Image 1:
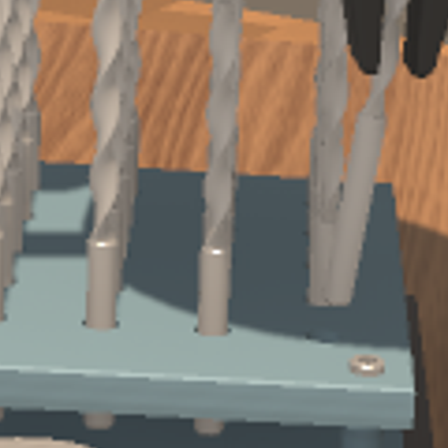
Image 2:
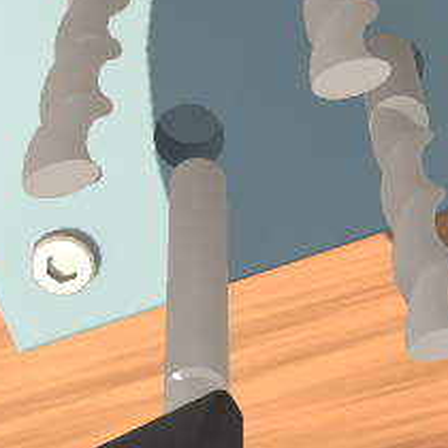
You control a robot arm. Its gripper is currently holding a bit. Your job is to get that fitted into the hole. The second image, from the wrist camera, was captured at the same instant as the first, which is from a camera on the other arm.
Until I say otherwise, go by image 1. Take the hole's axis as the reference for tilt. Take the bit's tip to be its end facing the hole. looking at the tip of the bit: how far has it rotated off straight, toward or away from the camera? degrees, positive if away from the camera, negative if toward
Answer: +2°
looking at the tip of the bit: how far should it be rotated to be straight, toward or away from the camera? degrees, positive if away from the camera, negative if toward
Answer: -2°
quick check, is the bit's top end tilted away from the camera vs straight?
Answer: no
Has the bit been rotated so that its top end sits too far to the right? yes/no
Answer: yes
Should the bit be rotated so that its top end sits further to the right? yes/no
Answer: no
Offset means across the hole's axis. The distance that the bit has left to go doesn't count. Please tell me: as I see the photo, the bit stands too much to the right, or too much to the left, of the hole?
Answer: Too much to the right
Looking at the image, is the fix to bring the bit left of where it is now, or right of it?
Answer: The fix is to bring it left.
